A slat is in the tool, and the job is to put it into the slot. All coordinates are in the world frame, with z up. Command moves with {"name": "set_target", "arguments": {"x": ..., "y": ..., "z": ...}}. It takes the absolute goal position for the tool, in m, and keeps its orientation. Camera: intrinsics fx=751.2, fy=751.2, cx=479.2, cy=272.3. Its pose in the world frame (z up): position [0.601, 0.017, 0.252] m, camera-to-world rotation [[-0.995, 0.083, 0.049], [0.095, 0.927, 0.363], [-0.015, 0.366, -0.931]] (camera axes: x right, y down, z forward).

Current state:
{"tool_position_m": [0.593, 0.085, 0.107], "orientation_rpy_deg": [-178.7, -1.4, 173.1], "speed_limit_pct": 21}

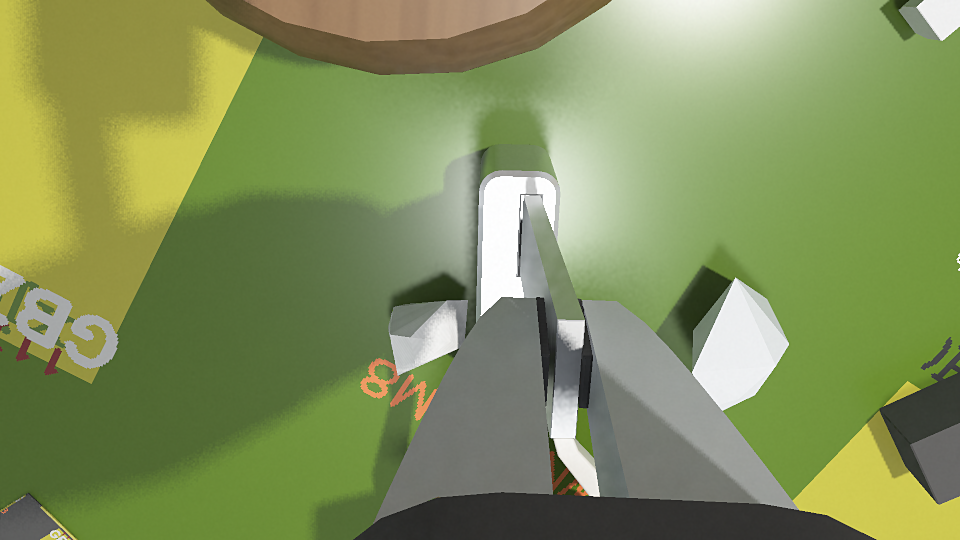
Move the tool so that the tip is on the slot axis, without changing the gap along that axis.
{"name": "set_target", "arguments": {"x": 0.593, "y": 0.086, "z": 0.107}}
